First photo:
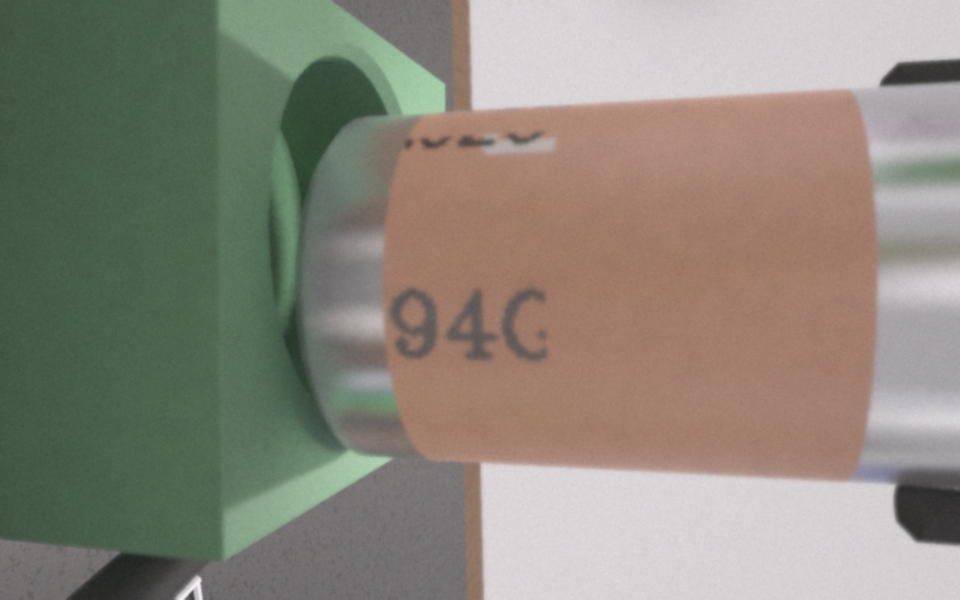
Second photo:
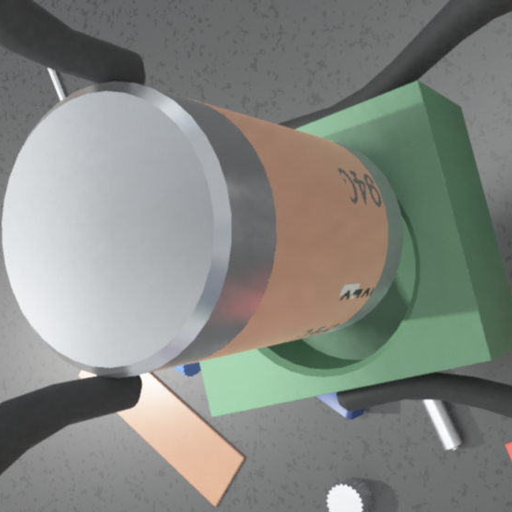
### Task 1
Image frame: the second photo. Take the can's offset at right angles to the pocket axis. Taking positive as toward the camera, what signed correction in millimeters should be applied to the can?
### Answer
-0.7 mm

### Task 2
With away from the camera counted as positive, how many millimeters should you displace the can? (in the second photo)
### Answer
0.7 mm

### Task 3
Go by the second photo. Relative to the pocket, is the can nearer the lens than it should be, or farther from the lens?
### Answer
Nearer

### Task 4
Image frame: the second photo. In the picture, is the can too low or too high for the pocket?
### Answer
It's too high in the picture.

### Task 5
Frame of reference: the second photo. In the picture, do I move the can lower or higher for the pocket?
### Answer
Move it lower in the picture.

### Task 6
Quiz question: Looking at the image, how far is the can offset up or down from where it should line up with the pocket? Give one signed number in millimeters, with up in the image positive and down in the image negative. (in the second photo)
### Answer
+8.5 mm
